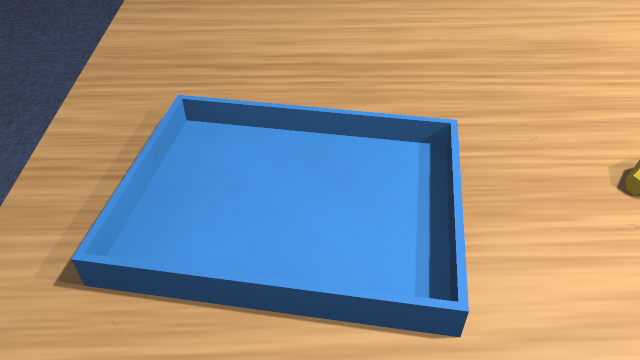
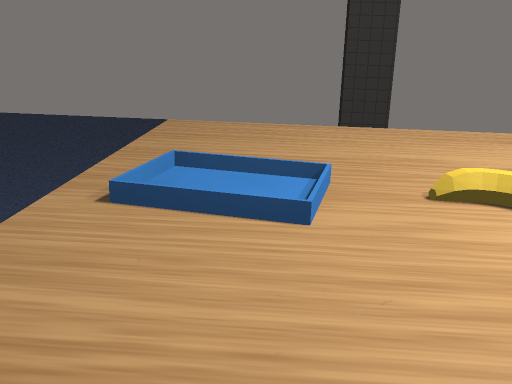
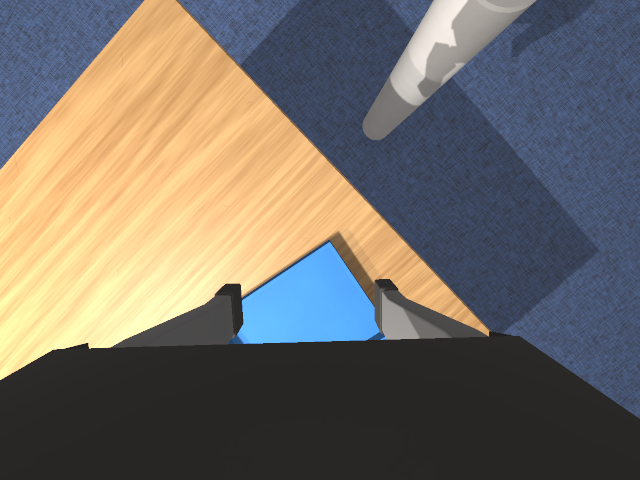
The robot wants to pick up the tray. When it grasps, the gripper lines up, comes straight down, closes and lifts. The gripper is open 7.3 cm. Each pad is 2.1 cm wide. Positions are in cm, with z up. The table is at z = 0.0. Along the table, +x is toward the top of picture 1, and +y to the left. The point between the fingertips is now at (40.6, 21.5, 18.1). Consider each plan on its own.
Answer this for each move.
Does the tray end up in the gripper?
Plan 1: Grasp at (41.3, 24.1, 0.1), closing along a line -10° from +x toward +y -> No
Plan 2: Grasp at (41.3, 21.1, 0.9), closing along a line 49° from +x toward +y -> No
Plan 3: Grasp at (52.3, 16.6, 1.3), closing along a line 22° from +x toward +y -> Yes
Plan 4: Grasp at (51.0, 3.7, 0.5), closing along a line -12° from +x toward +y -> No
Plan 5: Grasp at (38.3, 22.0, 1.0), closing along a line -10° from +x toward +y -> Yes
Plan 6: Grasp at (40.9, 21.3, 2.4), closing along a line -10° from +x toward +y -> No
